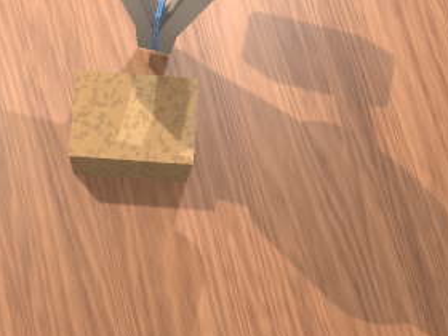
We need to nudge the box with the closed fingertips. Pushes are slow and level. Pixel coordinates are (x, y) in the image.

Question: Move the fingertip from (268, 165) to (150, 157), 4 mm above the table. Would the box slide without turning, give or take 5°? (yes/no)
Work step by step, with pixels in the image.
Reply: In the image, it goes mostly left.
The center of mass is at (133, 128). Projected to the push's height, it's at (133, 135).
The push's line passes below the center of mass.
Pushing left, below the center of mass, turns it clockwise.
Answer: no
